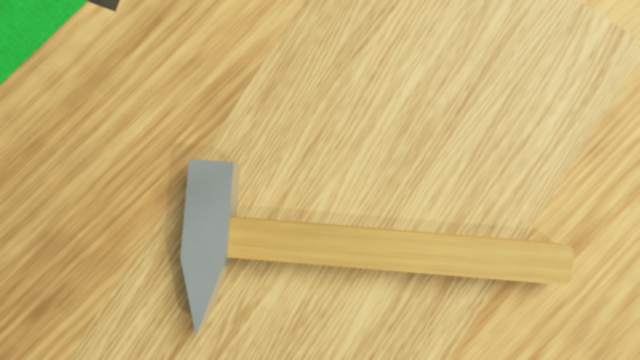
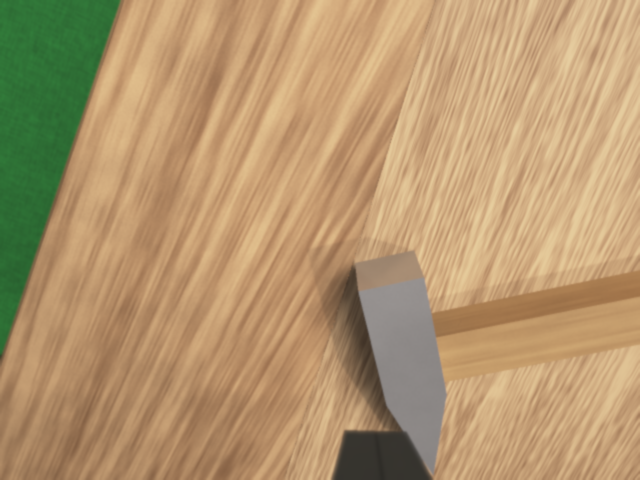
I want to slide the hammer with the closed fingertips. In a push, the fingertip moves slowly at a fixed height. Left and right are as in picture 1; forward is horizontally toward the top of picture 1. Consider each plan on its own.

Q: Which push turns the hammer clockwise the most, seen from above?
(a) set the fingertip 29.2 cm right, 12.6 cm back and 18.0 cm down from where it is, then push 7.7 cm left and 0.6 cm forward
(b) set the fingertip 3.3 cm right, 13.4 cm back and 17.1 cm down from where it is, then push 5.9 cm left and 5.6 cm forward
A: (b)

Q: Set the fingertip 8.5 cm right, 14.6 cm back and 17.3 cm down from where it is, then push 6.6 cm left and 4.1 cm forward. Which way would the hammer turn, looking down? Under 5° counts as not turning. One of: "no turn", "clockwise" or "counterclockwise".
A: counterclockwise

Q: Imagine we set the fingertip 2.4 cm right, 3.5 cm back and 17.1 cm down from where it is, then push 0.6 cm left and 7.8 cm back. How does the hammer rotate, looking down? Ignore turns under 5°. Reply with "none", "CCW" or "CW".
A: none

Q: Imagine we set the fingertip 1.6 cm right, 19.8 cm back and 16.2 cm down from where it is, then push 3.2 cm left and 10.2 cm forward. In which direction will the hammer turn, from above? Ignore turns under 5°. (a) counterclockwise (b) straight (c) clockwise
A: c

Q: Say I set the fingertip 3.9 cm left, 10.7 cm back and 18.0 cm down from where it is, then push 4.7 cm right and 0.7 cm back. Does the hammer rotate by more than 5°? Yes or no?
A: Yes

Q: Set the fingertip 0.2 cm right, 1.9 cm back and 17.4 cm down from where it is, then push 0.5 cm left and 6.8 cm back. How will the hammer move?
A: It slides, and turns counterclockwise by about 15° (seen from above).

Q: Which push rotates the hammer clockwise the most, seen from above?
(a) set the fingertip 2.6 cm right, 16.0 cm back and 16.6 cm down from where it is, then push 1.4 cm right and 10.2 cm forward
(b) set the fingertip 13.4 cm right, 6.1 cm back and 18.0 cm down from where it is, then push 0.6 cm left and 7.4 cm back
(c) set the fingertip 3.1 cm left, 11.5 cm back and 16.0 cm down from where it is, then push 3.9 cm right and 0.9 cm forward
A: (b)

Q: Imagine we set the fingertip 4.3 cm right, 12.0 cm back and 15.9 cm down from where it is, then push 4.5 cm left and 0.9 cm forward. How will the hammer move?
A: It slides, and turns clockwise by about 20° (seen from above).

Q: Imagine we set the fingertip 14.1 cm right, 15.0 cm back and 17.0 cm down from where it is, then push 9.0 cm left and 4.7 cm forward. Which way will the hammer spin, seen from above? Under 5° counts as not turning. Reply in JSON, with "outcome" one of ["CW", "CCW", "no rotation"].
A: {"outcome": "CCW"}

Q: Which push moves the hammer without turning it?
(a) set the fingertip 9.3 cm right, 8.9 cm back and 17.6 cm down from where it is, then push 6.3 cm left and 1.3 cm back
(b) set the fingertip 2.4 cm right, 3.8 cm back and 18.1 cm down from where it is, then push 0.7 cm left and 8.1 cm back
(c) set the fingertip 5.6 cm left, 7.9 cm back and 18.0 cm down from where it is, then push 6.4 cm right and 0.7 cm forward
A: (b)
